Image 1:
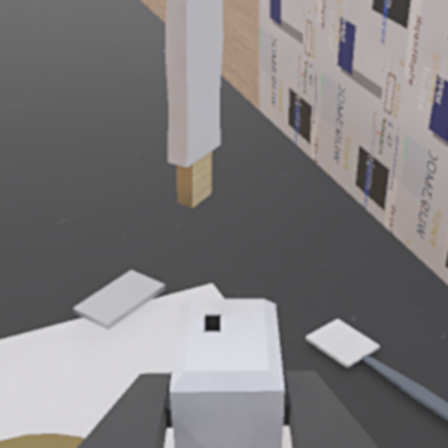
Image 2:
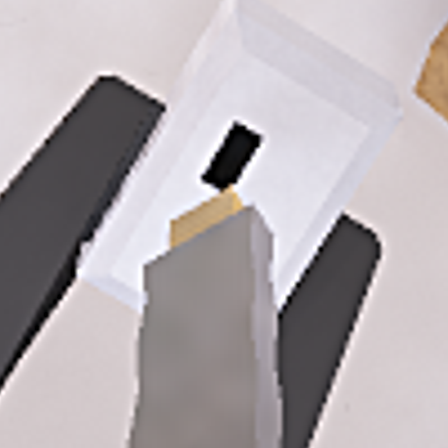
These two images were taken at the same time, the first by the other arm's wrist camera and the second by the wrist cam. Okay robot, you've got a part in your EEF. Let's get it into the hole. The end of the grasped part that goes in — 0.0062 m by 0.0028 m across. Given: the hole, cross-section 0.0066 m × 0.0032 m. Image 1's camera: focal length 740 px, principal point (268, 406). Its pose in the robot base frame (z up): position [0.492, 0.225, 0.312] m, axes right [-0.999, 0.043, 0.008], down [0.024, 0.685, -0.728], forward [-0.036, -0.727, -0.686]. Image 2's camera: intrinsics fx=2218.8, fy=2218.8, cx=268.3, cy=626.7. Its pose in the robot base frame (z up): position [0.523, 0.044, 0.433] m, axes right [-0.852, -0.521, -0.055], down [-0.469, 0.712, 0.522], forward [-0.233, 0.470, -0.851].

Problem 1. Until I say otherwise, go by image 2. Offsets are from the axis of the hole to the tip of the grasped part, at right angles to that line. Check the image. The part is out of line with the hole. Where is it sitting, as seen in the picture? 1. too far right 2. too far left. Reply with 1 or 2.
2

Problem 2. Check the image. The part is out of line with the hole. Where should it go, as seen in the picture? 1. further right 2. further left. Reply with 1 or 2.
1
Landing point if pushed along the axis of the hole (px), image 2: (209, 148)
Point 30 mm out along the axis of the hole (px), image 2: (234, 247)
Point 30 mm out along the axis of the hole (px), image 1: (207, 160)
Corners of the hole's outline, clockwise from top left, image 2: (235, 120), (264, 137), (228, 196), (199, 179)

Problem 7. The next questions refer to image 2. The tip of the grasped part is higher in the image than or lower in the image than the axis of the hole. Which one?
Higher

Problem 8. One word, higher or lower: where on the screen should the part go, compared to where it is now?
lower
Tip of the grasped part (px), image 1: (194, 198)
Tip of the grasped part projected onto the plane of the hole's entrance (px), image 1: (200, 324)
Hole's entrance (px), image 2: (231, 158)

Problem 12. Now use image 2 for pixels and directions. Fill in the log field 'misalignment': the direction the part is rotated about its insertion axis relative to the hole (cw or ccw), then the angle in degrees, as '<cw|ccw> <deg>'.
cw 28

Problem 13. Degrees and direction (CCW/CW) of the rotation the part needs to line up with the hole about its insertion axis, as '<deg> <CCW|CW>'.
28 CCW
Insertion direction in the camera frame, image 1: [-0.02, 0.81, 0.59]
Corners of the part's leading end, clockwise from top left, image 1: (177, 203), (196, 189), (210, 193), (192, 208)
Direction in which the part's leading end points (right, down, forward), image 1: [-0.07, 0.75, 0.66]
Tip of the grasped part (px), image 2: (209, 215)

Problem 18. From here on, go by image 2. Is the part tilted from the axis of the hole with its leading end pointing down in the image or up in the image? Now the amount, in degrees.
Up, 6°
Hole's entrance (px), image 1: (212, 323)

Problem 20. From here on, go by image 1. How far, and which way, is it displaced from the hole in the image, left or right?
2.3 mm left
